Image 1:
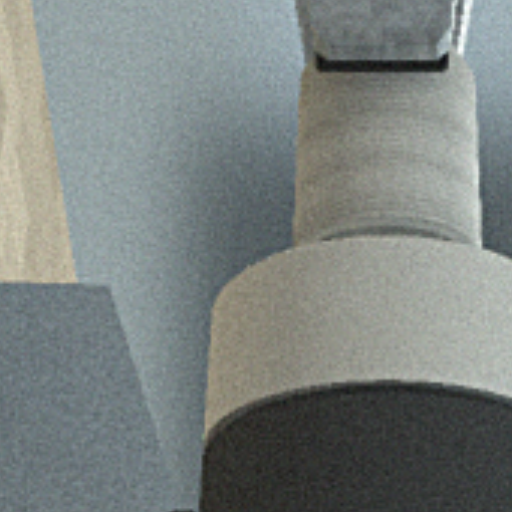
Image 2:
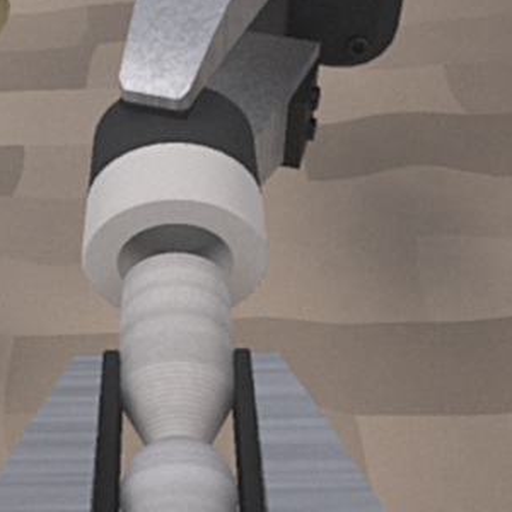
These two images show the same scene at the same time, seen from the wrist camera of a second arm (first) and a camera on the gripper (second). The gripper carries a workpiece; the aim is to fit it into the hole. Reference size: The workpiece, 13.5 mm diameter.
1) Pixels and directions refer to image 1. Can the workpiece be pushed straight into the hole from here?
Yes. It's lined up and straight, so slide it straight in.
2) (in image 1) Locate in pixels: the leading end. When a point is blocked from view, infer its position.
(387, 268)
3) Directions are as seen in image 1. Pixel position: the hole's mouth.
(387, 316)
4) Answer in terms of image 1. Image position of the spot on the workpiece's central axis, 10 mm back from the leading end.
(387, 148)
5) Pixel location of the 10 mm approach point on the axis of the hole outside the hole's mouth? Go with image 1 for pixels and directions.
(387, 191)
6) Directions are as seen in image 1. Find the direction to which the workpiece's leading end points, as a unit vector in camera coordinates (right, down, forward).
[0.00, 0.83, -0.56]
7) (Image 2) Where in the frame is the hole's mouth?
(175, 264)
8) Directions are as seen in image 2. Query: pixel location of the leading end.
(175, 286)
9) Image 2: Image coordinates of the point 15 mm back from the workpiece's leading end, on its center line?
(177, 391)
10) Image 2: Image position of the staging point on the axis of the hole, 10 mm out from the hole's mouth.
(176, 327)
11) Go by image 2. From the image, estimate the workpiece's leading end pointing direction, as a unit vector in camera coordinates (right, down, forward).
[-0.01, -0.61, 0.79]
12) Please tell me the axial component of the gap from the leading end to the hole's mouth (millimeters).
3.7
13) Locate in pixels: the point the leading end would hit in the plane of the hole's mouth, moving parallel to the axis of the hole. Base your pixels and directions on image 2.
(175, 264)
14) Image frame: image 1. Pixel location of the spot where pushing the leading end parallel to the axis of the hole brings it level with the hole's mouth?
(387, 316)
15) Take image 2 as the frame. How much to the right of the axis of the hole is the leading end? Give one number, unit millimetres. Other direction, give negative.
0.0
